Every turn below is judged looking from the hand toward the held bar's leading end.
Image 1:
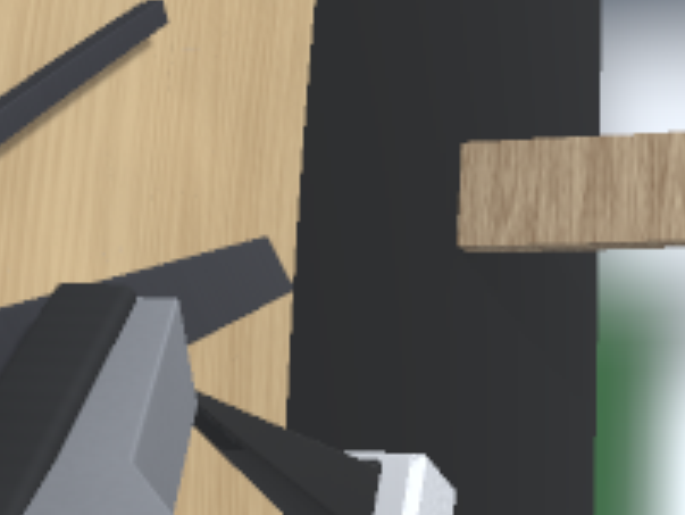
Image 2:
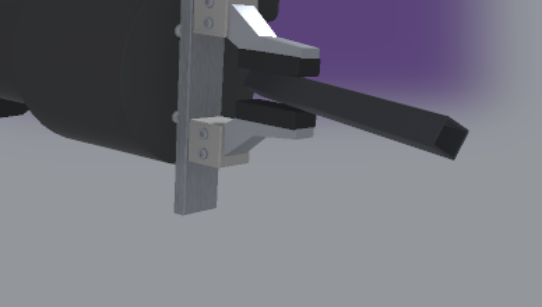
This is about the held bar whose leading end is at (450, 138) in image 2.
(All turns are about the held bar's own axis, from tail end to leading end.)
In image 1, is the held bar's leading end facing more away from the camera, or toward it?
away
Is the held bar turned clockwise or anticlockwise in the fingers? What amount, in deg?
26.9° anticlockwise
